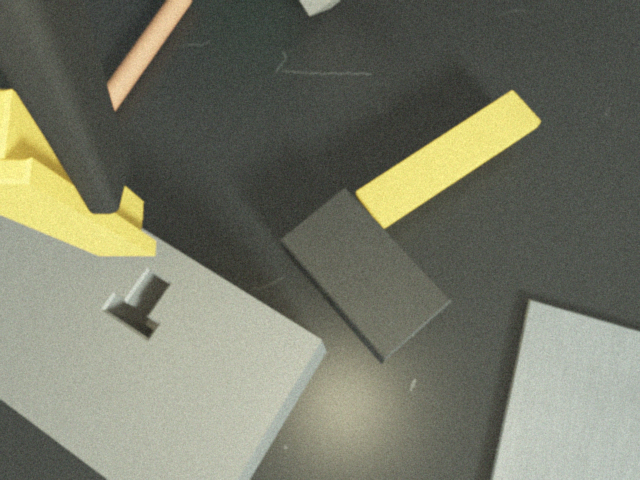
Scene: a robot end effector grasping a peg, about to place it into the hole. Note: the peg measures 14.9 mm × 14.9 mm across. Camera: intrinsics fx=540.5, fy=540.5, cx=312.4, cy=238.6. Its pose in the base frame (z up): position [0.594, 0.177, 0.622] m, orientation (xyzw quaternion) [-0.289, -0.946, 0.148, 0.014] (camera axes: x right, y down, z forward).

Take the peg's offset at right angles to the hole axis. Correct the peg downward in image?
Yes

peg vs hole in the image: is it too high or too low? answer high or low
high

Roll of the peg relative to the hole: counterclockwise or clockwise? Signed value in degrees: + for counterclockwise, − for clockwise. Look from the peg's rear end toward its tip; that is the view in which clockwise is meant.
+32

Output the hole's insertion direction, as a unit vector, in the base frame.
[0.00, 0.00, -1.00]

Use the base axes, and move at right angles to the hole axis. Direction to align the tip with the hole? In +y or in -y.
+y

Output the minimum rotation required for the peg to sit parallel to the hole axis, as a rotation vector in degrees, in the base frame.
[7, 0, 0]

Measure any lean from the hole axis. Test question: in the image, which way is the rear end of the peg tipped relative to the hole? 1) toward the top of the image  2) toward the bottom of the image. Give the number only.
2

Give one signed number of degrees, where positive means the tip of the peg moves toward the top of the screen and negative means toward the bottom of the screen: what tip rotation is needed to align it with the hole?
-6
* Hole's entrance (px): (142, 299)
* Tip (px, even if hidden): (129, 229)
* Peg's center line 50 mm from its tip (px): (39, 171)
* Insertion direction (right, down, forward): [0.06, 0.29, 0.96]
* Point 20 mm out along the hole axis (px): (113, 285)
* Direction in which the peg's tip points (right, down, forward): [-0.01, 0.19, 0.98]
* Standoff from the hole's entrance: 12 mm
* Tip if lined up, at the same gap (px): (125, 291)
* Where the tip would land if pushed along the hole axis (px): (145, 241)
